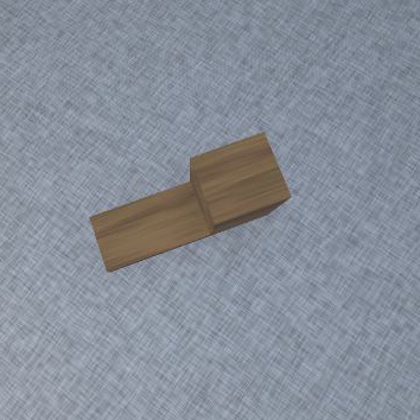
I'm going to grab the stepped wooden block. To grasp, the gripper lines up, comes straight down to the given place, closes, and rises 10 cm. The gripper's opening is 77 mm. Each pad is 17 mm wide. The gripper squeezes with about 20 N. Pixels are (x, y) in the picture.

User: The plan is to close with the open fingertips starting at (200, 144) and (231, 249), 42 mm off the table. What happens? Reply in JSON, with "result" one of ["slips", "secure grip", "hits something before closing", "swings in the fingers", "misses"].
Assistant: {"result": "secure grip"}
